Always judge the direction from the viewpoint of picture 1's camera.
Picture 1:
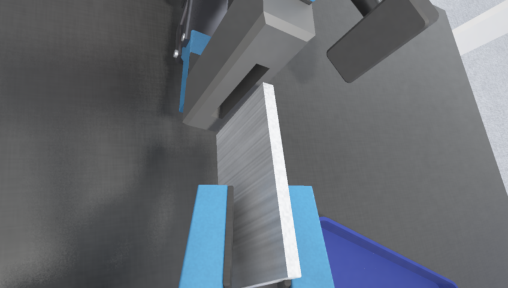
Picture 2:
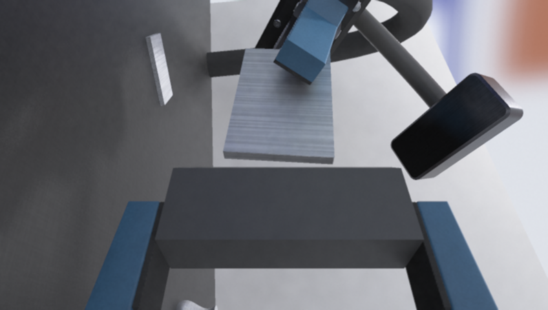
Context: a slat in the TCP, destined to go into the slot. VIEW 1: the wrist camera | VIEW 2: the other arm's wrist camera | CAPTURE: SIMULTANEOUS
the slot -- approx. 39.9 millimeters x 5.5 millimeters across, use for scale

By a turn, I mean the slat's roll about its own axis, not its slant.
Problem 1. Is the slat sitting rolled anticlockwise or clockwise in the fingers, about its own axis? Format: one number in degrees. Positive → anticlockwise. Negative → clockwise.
-28.0
